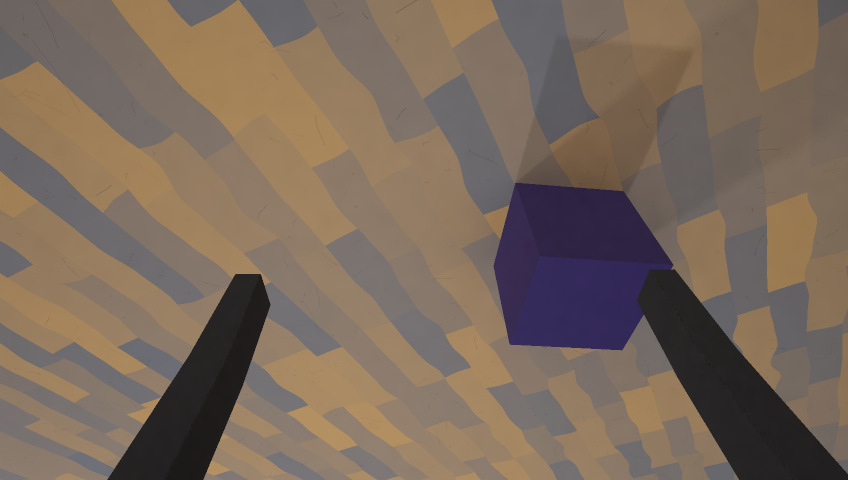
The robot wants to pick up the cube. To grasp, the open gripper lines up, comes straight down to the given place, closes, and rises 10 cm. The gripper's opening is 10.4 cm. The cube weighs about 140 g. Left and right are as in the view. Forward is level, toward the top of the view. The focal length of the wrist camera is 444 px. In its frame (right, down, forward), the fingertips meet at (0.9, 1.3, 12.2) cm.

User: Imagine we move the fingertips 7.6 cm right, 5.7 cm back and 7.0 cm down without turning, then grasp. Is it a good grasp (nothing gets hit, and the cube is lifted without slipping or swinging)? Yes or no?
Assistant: Yes
